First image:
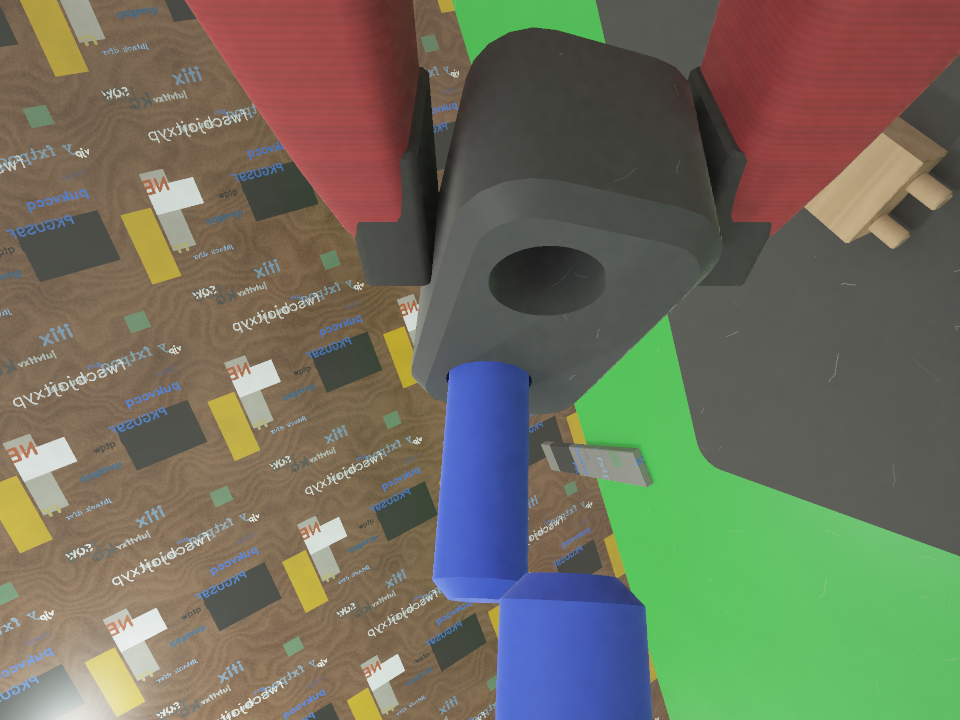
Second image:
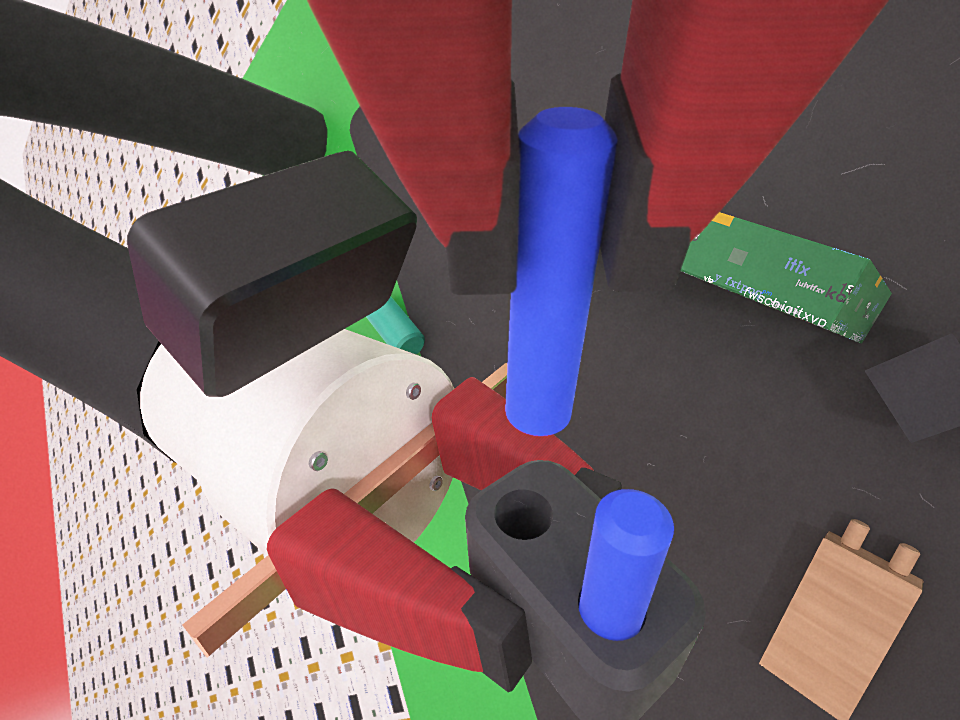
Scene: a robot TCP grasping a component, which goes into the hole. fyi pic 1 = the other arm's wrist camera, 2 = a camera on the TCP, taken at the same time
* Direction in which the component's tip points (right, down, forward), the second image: [-0.01, 0.74, 0.67]
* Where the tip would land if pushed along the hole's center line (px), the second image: (532, 510)
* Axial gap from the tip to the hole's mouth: 28.5 mm

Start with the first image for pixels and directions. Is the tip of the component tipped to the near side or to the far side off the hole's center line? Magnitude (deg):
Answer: 3 degrees to the near side

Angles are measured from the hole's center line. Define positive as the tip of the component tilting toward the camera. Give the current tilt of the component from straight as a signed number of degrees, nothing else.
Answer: 3
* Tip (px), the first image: (570, 576)
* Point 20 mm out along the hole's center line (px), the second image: (525, 451)
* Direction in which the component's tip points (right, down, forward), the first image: [0.05, -0.91, 0.42]
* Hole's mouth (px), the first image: (547, 284)
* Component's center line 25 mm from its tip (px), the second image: (549, 305)
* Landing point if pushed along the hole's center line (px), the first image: (562, 290)
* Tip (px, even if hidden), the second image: (537, 417)
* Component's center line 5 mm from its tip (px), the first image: (571, 644)
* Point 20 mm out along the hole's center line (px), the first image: (549, 470)

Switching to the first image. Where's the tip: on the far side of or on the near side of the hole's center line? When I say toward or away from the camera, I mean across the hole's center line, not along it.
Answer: Far side

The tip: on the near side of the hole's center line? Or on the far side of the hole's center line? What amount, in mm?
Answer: 1.4 mm to the far side
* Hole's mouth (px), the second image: (523, 513)

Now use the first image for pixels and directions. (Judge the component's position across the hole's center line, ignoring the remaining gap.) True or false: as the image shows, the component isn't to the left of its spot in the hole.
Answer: True
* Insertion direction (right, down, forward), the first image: [0.04, -0.89, 0.46]
